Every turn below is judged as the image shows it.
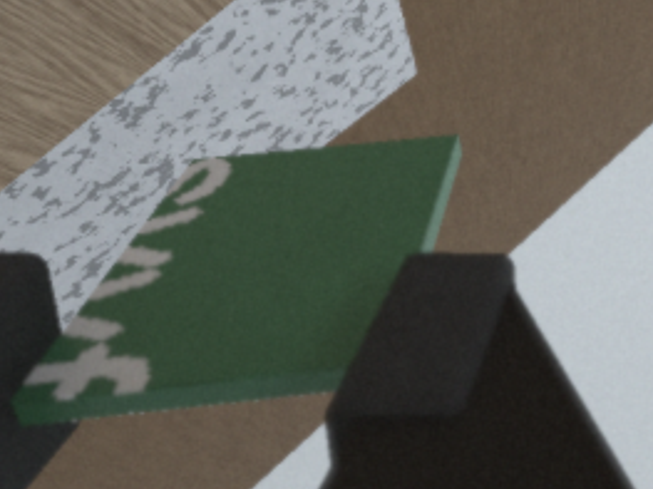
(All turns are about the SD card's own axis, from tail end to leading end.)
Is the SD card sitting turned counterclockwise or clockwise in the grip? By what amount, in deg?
4° counterclockwise
